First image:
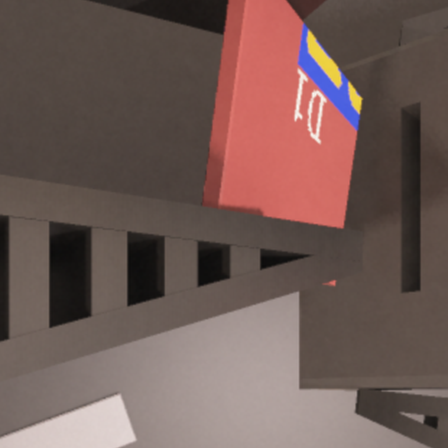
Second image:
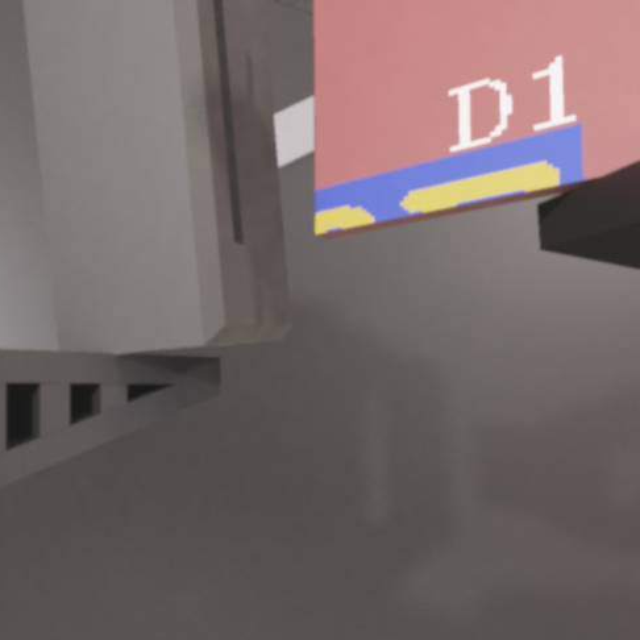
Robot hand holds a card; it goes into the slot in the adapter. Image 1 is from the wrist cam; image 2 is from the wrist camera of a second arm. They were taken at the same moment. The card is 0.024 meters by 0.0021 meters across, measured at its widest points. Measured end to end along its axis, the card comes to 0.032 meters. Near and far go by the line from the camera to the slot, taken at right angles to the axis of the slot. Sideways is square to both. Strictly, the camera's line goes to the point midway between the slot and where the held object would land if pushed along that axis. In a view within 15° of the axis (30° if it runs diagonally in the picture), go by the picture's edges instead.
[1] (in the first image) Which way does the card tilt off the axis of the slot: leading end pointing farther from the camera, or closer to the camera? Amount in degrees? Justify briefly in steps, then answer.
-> If it were straight, the card would be seen about 35° from end-on
It's seen about 25° from end-on
Its rear end leans 35 - 25 = 10° closer to the camera, so its leading end points farther from the camera
=> Farther, 10 degrees
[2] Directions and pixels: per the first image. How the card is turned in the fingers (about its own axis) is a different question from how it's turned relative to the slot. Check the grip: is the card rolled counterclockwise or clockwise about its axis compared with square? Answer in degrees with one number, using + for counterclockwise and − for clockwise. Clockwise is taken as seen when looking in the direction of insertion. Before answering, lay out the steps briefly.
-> Across its leading end, its midline runs from [327, 285] to [354, 99]
Square in the fingers, that would run from [340, 285] to [341, 101]
So it's rolled about 8° clockwise
=> -8
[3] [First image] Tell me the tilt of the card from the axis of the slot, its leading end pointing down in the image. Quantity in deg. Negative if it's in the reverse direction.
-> 7
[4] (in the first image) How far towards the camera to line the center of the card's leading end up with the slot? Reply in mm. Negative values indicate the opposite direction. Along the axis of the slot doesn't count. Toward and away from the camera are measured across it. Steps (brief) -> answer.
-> The first image: leading end at [341, 193], slot at [410, 198]
The second image: leading end at [317, 111], slot at [227, 106]
Let g be the gap along the axis, d the offset away from the first image's camera, and s the offset downward in the first image
s ≈ 3.0 mm
In the first image it looks 8.3 mm out along the axis: 0.5 g + 0.86 d - 0.03 s = 8.3
In the second image it looks 8.1 mm out along the axis: 0.96 g + 0.17 d + 0.22 s = 8.1
Solving: g = 6.7 mm, d = 5.9 mm
=> 5.9
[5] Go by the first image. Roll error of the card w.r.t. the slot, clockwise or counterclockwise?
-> Clockwise
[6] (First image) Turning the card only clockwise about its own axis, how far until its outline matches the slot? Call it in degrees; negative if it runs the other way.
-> -8
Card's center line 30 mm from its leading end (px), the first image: [234, 104]
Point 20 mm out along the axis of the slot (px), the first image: [327, 158]
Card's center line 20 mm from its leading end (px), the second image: [577, 24]
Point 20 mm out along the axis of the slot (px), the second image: [480, 32]
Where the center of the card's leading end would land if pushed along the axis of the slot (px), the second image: [248, 130]
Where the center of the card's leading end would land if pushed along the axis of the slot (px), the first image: [366, 204]
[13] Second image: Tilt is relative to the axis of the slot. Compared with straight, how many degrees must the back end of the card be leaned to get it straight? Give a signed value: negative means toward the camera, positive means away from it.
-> +12°
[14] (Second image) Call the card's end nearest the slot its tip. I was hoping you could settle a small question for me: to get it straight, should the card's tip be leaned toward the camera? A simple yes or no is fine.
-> Yes
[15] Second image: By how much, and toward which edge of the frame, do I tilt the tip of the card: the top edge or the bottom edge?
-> 4° toward the top edge
